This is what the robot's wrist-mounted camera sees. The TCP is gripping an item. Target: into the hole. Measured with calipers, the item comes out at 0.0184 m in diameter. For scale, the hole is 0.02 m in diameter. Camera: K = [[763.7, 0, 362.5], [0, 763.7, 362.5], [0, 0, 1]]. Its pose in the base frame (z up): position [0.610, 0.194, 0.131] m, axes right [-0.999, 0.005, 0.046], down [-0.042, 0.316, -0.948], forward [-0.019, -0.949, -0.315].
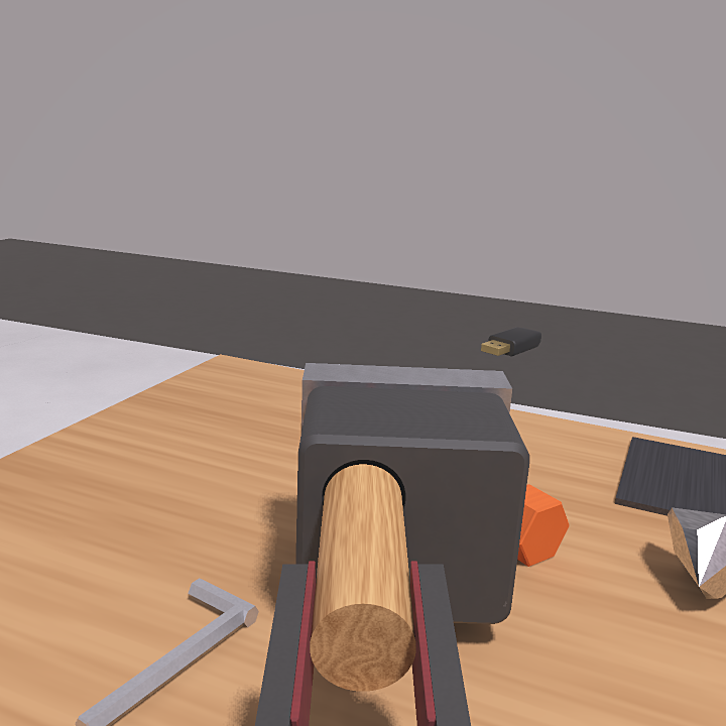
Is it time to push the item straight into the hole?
Yes. It's lined up and straight, so guide it straight in.
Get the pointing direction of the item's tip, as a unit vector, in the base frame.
[0.00, -1.00, 0.01]
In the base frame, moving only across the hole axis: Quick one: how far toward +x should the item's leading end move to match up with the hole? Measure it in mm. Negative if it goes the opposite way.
-0.2
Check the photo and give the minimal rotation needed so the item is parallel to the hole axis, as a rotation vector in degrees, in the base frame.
[1, 0, 0]
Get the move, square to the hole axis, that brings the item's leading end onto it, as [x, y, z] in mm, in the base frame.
[-0.2, 0.0, 0.2]
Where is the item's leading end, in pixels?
(363,499)
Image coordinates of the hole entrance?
(363,497)
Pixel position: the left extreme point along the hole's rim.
(321,498)
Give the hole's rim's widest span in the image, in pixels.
84 px
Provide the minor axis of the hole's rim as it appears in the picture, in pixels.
75 px
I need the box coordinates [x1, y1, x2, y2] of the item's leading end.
[324, 464, 401, 532]
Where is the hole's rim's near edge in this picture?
(363,459)
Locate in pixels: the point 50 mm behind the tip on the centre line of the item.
(363,640)
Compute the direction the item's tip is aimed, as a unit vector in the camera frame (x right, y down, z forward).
[0.00, -0.33, 0.95]
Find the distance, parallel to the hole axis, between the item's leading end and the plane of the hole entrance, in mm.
0.3 mm
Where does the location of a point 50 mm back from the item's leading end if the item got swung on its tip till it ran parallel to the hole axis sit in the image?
(364,637)
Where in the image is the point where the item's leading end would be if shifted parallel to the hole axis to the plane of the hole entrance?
(362,498)
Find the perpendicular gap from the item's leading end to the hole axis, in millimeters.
0.3 mm
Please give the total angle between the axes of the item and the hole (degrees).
1°
